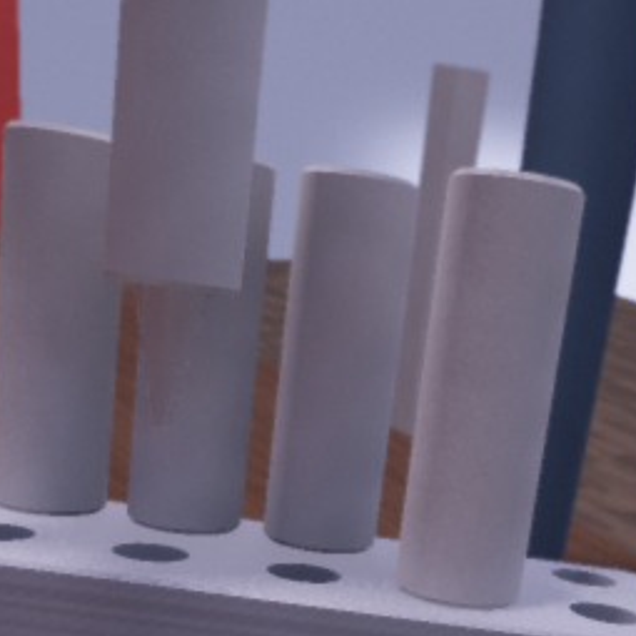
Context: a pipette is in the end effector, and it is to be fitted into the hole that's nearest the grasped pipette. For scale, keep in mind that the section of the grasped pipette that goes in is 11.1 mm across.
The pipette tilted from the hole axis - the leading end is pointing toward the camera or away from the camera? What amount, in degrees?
0°
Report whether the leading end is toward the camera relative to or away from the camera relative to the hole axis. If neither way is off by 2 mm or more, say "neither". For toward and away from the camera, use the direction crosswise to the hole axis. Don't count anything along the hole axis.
neither
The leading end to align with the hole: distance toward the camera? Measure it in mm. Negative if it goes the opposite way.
-0.1
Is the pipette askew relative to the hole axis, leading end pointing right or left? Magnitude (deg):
0°
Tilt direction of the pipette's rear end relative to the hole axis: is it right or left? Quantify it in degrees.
0°
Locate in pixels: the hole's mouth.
[150, 552]
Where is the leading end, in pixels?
[160, 428]
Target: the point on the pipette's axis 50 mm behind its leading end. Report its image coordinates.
[189, 73]
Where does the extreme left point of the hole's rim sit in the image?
[111, 549]
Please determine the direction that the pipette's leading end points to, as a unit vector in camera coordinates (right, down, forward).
[-0.14, 0.96, 0.23]
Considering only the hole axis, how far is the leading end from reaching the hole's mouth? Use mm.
19.4 mm
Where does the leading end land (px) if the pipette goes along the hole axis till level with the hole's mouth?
[150, 552]
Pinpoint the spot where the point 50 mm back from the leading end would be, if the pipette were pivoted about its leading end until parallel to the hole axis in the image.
[189, 73]
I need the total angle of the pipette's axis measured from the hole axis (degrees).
0°
